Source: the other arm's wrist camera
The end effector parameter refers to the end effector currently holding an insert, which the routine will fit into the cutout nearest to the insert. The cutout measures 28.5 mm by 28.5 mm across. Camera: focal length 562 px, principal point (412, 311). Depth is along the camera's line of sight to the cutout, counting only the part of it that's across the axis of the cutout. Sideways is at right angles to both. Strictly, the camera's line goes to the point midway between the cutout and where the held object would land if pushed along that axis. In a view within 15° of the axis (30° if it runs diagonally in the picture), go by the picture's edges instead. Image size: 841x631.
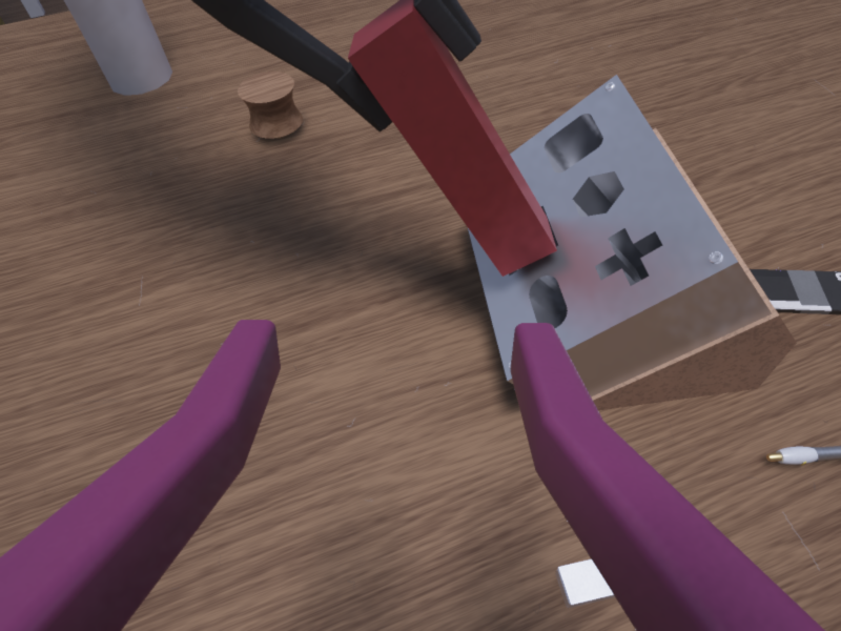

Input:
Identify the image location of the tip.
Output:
(525, 246)
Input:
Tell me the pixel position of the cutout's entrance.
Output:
(526, 240)
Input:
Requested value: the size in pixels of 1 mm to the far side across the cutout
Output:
1.4
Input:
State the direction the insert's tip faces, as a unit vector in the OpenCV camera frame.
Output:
[0.55, 0.62, 0.56]
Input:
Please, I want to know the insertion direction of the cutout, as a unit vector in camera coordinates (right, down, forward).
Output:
[0.66, 0.40, 0.63]
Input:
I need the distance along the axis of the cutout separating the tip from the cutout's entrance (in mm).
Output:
6.2 mm
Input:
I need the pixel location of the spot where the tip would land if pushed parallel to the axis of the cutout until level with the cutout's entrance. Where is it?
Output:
(531, 252)
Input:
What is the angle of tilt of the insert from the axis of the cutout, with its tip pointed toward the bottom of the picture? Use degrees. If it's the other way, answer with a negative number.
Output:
12
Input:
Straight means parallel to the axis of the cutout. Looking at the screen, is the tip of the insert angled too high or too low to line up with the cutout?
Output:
Too low
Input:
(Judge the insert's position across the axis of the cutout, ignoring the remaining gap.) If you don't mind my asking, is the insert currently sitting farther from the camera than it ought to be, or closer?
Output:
closer
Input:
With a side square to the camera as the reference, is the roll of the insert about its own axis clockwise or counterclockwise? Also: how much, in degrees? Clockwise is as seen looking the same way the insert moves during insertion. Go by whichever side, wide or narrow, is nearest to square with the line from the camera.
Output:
Clockwise, 11°
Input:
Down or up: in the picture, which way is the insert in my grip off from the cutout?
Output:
down
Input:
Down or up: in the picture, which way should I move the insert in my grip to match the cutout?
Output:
up
